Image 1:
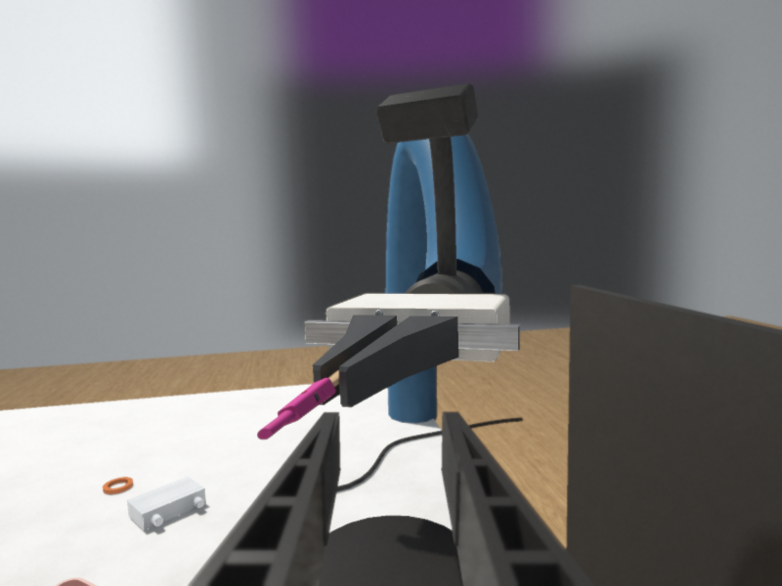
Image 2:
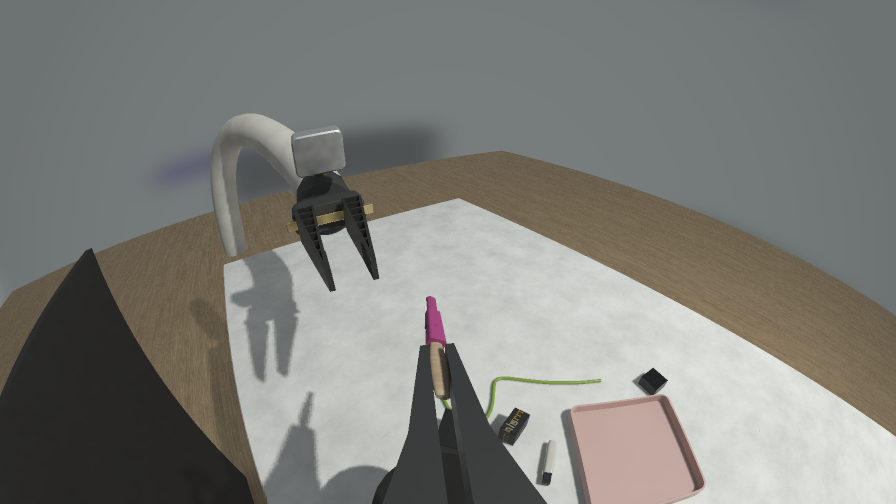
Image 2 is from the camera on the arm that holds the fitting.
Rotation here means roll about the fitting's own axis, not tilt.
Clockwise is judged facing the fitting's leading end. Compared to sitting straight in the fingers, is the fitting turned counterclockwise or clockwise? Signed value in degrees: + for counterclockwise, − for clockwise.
23.6
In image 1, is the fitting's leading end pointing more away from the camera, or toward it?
Toward
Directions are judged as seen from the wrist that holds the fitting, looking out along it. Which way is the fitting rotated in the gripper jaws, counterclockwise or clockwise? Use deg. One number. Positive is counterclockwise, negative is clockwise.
-23.6
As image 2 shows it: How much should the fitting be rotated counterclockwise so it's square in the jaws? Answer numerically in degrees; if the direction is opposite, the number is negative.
23.6
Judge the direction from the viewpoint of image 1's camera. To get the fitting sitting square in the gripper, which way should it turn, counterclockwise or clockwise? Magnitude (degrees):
Clockwise, 23.6°
